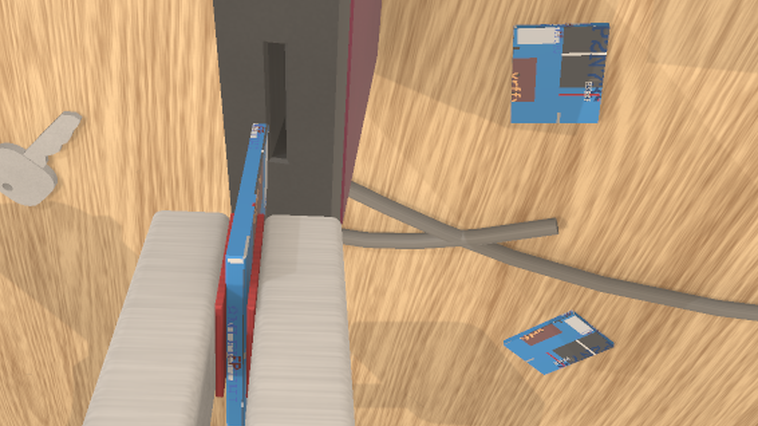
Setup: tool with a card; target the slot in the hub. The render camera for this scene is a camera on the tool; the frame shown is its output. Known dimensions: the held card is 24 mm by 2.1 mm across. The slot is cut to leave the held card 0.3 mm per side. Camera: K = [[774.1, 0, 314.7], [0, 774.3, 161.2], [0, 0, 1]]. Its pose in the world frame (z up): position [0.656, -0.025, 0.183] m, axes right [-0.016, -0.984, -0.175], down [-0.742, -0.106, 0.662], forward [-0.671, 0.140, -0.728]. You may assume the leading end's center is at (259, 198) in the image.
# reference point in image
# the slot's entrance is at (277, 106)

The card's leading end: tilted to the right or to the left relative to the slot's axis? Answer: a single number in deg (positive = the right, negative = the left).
-4

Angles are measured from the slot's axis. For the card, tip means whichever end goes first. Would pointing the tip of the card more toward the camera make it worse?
No

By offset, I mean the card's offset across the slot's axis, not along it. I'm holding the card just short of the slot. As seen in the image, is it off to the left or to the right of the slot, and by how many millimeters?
To the right, 2.0 mm

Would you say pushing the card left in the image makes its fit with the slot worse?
No

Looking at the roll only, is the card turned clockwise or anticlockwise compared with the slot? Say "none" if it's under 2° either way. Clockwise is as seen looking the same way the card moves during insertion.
none

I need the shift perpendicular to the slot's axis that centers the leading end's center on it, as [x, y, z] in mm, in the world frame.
[-1.5, 2.5, 0.0]

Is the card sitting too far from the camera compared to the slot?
No

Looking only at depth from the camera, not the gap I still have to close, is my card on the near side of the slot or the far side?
It's on the near side.

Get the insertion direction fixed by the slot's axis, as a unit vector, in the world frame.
[0.00, 0.00, -1.00]

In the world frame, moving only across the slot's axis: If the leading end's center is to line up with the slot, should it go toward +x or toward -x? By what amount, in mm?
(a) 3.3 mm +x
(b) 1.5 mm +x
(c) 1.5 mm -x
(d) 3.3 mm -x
c
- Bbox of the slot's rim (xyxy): [266, 44, 286, 161]
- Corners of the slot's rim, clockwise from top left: (266, 44), (283, 45), (286, 161), (270, 159)
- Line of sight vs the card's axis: 31°
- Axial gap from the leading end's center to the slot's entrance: 23.3 mm
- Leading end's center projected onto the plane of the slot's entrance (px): (291, 100)
